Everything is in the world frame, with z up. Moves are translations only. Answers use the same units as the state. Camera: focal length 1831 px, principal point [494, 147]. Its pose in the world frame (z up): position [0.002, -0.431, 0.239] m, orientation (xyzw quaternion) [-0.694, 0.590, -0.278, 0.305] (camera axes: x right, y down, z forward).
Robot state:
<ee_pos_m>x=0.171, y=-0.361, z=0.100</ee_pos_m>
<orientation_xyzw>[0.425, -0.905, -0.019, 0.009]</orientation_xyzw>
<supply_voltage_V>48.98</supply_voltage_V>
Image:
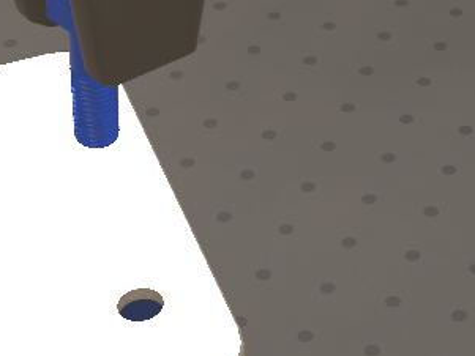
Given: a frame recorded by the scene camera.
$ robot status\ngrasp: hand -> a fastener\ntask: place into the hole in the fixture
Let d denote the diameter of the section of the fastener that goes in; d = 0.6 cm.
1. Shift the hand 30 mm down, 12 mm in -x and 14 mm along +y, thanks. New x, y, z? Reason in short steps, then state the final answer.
Now at x=0.171, y=-0.361, z=0.100
Move by x=-0.012, y=0.014, z=-0.030
x: 0.171 - 0.012 = 0.159
y: -0.361 + 0.014 = -0.347
z: 0.100 - 0.030 = 0.070
Final answer: x=0.159, y=-0.347, z=0.070
